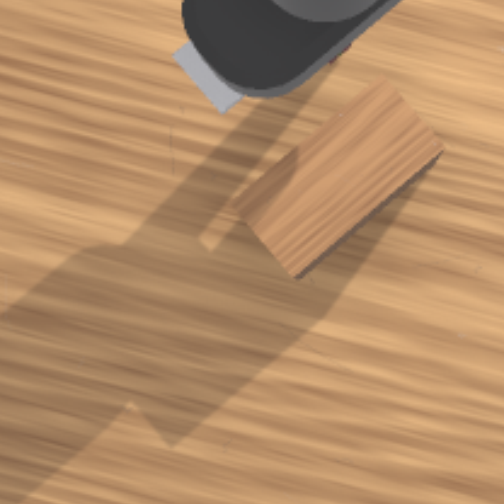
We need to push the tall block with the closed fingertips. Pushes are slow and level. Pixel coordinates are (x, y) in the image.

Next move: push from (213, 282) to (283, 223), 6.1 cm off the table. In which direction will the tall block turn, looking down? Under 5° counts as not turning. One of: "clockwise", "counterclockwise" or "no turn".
no turn
